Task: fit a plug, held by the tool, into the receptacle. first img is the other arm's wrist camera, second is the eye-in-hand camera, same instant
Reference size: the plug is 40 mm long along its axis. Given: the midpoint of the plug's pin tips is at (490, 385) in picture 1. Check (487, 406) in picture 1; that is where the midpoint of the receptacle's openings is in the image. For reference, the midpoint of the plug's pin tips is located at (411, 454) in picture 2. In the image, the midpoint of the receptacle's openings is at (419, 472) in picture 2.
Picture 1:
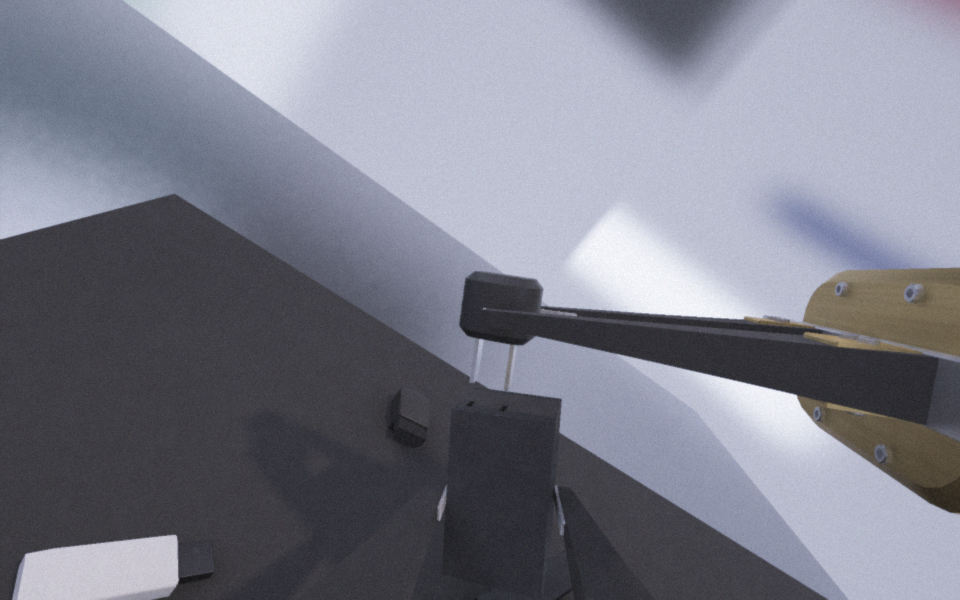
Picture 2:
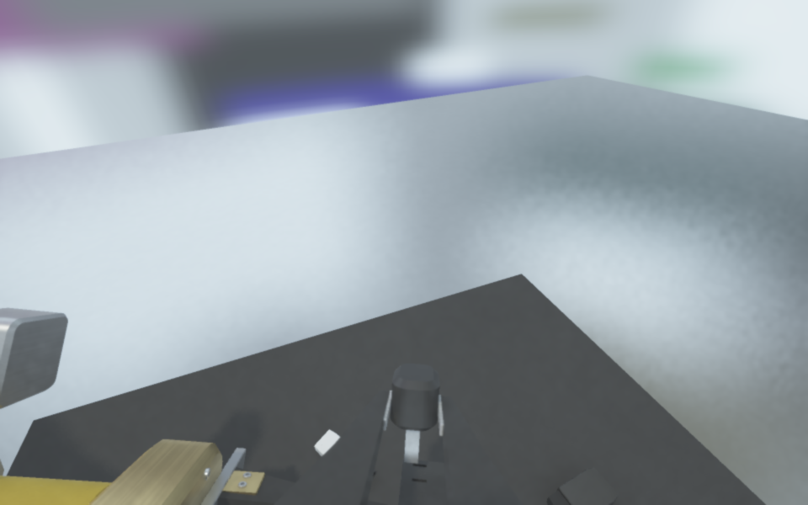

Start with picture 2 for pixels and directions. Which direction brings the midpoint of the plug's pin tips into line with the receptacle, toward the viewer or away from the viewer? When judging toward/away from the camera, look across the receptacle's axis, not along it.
Away

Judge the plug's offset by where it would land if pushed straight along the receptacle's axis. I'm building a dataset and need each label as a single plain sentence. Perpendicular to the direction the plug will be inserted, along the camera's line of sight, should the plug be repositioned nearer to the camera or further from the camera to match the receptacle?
It should be repositioned further from the camera.

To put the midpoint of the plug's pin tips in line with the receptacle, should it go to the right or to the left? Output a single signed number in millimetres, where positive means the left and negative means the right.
-4.5

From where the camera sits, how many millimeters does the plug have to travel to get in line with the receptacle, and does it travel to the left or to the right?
4.5 mm, to the right

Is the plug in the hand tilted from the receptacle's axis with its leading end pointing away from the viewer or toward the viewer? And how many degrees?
Away, 5°
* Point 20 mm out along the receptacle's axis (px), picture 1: (490, 353)
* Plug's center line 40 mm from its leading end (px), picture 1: (505, 275)
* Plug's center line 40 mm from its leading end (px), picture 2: (416, 372)
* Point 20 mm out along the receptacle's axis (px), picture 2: (422, 430)
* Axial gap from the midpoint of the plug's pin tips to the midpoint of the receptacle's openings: 9.3 mm
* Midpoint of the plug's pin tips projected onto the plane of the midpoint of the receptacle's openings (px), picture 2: (410, 473)
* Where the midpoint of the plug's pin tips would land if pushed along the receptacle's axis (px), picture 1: (488, 410)
